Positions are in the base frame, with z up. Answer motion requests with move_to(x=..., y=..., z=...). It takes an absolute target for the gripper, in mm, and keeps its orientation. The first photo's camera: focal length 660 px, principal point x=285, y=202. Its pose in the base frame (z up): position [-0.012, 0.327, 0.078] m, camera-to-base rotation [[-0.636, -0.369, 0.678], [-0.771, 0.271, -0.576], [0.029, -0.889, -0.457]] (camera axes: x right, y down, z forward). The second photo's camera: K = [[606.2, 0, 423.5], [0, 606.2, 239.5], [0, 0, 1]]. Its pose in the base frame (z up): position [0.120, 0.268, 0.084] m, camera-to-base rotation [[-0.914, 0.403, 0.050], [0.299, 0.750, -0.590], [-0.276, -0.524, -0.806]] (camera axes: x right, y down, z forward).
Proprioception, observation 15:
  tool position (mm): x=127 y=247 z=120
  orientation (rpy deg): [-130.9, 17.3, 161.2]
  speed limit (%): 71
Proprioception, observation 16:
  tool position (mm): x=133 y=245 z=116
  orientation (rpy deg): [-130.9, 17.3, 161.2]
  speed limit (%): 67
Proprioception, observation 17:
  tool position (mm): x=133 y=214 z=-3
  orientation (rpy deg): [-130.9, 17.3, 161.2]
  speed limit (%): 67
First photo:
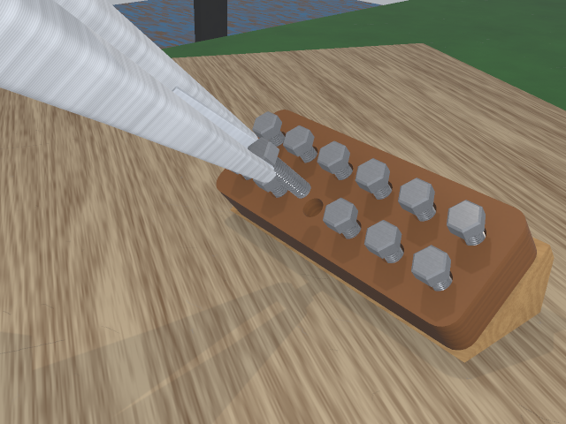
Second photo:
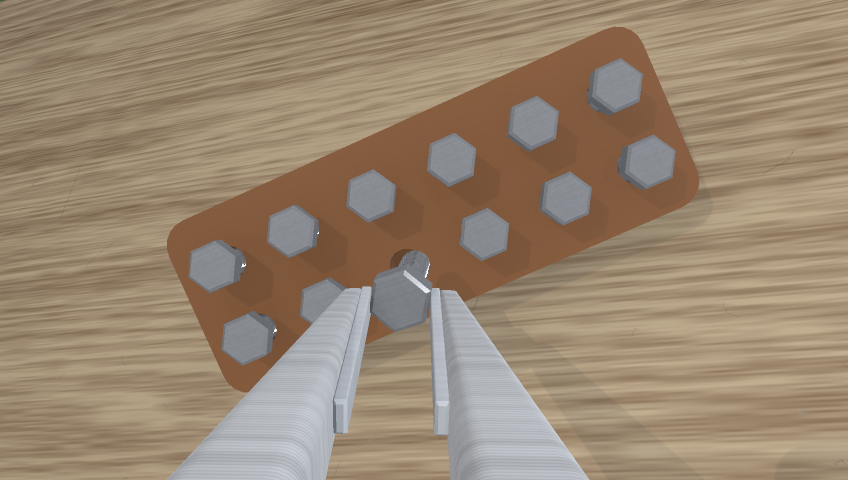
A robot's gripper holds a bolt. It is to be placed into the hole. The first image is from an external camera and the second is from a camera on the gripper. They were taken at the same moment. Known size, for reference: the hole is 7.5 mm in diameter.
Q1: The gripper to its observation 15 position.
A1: move_to(x=127, y=247, z=120)
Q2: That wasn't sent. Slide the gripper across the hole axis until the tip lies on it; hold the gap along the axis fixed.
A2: move_to(x=136, y=214, z=-3)
